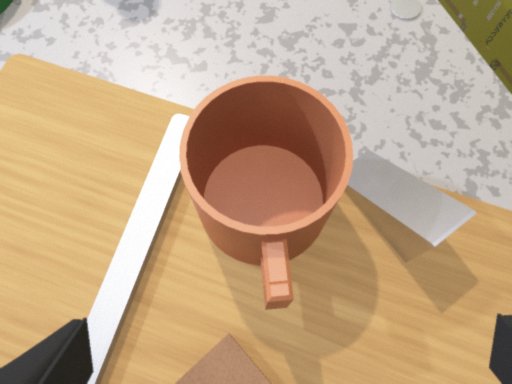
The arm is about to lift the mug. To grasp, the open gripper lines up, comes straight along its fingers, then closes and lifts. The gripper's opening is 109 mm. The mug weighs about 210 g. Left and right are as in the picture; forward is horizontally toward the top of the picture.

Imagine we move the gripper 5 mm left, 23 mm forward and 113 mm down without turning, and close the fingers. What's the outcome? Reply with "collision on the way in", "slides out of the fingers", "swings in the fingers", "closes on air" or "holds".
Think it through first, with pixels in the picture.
Open fingertips: (162, 299) and (366, 297)
Their height above the table: 28 mm
Way in: clear.
The fingers overlap it by 20 mm from their tips.
Width at the pads: 11 mm
Once gripped, the pads press on it head-on.
Weight: about 210 g
Center of mass: (265, 193)
The pads can hold that.
Answer: holds
